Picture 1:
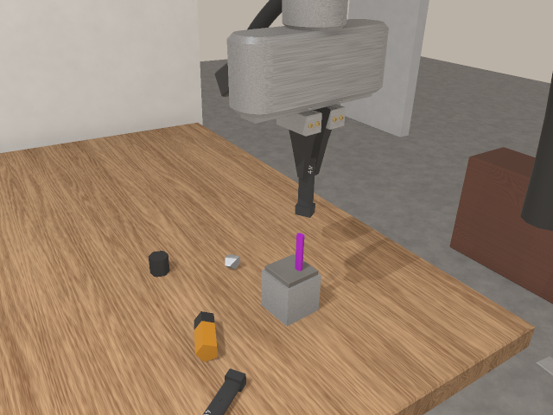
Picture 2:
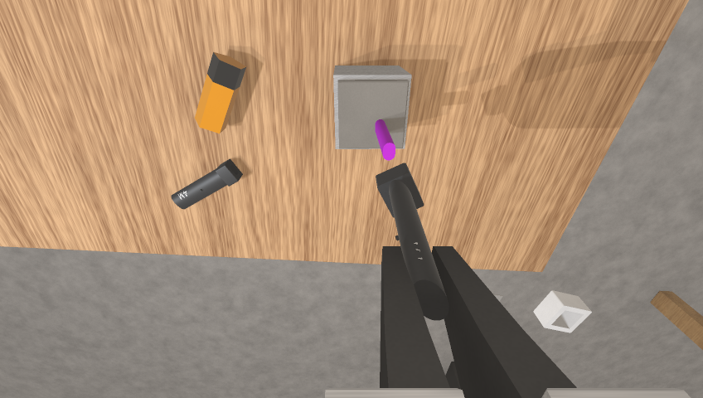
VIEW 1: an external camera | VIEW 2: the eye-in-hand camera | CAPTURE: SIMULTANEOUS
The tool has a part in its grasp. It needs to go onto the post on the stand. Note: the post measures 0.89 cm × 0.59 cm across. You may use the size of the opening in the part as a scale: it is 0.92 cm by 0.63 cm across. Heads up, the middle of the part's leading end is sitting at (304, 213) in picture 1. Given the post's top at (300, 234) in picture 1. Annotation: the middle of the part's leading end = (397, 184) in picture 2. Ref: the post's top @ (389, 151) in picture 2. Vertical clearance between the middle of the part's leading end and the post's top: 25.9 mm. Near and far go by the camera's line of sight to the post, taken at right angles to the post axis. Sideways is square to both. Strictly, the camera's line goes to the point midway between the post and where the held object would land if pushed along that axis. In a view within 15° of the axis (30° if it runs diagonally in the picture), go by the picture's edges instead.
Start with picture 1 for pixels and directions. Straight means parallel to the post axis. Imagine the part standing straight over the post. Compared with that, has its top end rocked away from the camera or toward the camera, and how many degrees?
Toward the camera, 2 degrees.

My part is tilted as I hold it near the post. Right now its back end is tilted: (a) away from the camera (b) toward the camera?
b

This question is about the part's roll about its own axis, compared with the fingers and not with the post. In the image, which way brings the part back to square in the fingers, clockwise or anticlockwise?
clockwise

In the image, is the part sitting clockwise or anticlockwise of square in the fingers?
anticlockwise

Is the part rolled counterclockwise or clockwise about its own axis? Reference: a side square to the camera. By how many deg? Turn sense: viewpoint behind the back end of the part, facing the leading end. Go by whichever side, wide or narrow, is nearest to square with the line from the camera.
Hard to tell from this view: somewhere between 25° clockwise and 3° counterclockwise. A closer look or another angle would help.

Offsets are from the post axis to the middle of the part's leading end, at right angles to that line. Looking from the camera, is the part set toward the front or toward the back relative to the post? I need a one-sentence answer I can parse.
It is set toward the front.

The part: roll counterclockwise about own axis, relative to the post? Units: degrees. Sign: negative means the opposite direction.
27

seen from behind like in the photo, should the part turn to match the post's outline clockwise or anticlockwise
clockwise

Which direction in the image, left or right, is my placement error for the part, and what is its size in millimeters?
Right, 3.0 mm

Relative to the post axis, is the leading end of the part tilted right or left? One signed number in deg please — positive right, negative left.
1

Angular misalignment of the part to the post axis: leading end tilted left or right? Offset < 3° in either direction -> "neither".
neither
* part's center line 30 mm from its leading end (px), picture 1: (306, 185)
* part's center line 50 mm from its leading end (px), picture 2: (422, 273)
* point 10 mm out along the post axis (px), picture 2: (392, 159)
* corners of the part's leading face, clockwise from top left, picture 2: (374, 175), (405, 161), (419, 193), (390, 205)
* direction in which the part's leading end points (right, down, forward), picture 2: [0.00, -0.51, 0.86]
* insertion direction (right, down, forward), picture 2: [-0.03, -0.50, 0.87]
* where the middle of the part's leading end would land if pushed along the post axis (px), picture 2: (389, 159)
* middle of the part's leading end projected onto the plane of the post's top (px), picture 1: (303, 236)
